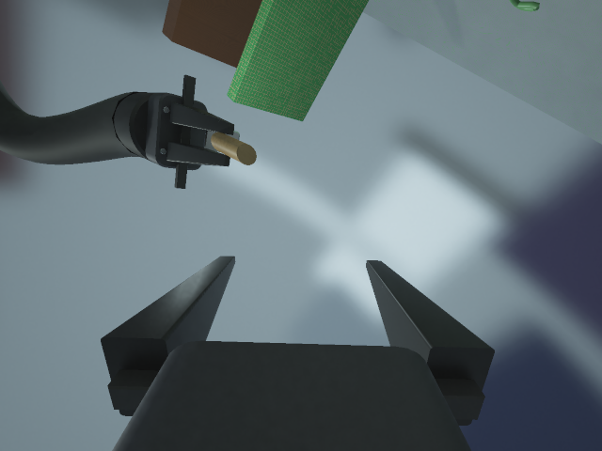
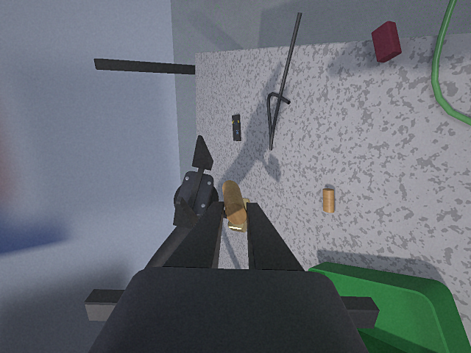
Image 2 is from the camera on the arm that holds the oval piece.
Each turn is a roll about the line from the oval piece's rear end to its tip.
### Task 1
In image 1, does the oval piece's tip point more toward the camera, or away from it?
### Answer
toward

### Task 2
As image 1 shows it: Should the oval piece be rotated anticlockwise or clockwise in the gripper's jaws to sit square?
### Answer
anticlockwise

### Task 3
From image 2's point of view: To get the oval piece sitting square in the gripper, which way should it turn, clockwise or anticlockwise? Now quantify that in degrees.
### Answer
clockwise, 25.5°

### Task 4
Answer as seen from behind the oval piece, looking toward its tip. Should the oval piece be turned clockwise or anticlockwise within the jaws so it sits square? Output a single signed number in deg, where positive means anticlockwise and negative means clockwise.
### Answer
-25.5

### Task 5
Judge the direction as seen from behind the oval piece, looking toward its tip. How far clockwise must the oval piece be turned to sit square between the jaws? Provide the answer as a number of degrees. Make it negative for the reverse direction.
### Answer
25.5
